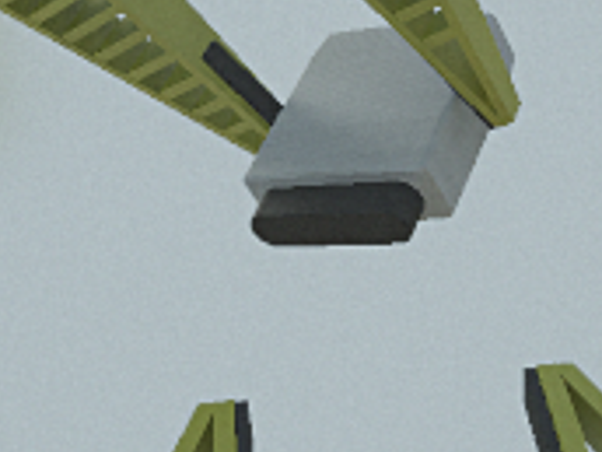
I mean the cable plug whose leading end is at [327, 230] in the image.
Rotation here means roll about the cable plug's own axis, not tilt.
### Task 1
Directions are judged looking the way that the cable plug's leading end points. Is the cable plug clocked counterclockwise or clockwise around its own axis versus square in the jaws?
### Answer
counterclockwise
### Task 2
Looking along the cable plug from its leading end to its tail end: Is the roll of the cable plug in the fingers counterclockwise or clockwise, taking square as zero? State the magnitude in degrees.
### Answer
clockwise, 16.6 degrees
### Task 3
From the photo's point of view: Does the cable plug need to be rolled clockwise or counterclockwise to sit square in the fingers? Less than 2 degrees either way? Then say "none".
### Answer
counterclockwise
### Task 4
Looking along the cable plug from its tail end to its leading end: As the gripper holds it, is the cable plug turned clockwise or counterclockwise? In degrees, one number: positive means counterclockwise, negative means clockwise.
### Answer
16.6
